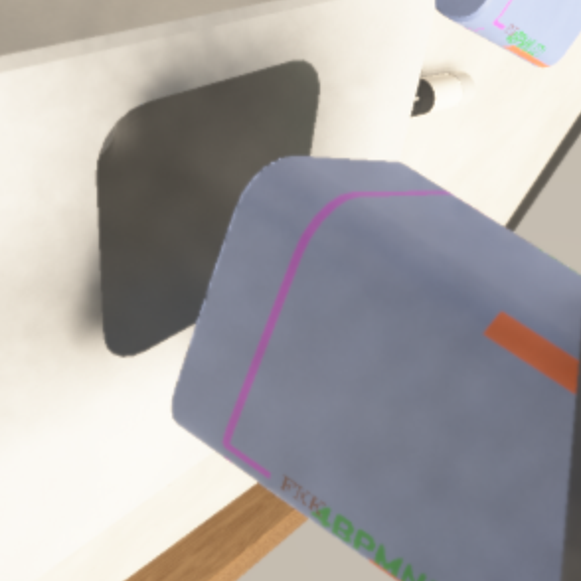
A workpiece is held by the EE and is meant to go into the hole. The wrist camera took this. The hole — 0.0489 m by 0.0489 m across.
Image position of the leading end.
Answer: (296, 286)
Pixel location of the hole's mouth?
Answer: (216, 211)
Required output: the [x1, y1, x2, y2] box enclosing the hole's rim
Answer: [93, 50, 326, 374]
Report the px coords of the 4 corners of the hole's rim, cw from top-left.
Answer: (93, 117), (326, 50), (292, 269), (105, 374)
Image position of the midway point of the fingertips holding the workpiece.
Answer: (537, 426)
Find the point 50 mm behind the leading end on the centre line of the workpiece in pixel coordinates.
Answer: (537, 447)
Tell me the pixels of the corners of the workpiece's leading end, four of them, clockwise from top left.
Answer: (252, 156), (412, 164), (324, 369), (159, 429)
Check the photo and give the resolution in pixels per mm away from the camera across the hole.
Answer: 3.4
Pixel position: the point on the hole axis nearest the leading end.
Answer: (309, 273)
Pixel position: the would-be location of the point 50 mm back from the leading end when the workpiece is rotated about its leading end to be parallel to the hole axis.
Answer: (537, 447)
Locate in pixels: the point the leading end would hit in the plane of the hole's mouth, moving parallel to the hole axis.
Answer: (202, 224)
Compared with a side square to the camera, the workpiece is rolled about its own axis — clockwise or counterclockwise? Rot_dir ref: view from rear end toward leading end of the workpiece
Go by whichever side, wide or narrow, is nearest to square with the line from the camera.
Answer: counterclockwise
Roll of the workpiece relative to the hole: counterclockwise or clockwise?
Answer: clockwise
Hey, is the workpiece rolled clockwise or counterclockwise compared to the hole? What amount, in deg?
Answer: clockwise, 19 degrees
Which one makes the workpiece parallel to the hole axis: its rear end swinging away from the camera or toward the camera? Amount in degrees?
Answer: 0 degrees
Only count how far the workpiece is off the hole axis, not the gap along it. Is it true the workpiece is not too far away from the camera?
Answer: Yes
